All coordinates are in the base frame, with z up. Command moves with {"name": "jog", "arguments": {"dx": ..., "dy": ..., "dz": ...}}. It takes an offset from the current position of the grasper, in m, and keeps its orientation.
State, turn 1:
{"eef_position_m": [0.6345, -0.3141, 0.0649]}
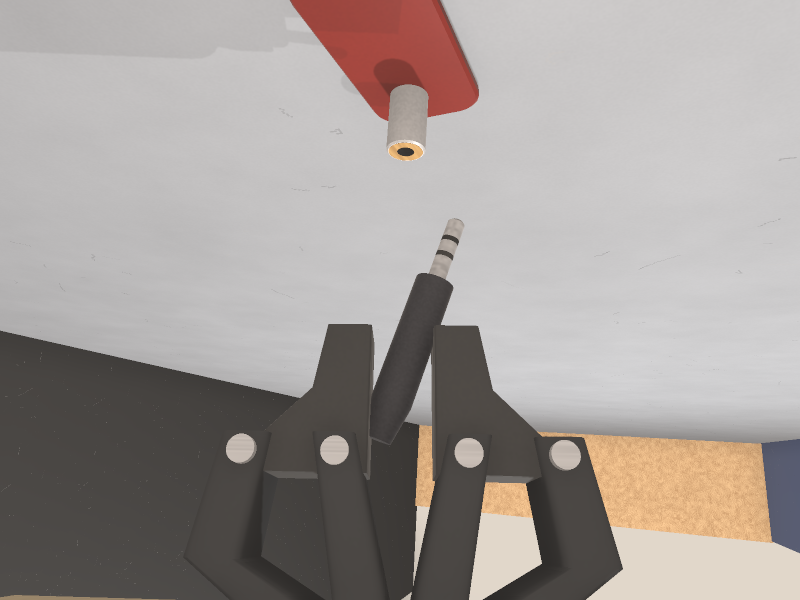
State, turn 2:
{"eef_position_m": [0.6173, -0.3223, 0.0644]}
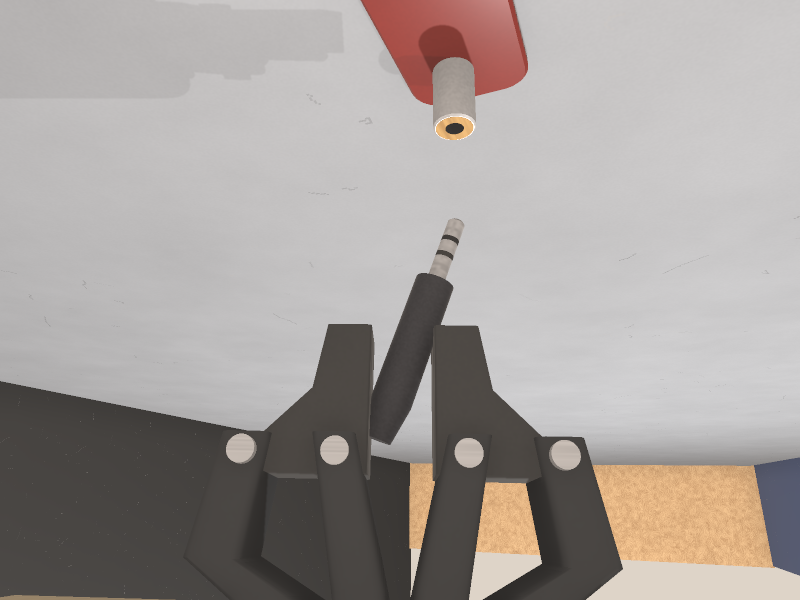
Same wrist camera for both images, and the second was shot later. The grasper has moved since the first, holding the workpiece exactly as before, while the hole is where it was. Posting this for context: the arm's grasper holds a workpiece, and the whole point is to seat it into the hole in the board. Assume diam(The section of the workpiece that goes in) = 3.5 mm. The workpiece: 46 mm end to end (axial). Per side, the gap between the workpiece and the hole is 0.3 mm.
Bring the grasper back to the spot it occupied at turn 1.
{"name": "jog", "arguments": {"dx": 0.0172, "dy": 0.0082, "dz": 0.0005}}

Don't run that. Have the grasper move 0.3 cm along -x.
{"name": "jog", "arguments": {"dx": -0.0030, "dy": 0.0000, "dz": 0.0000}}
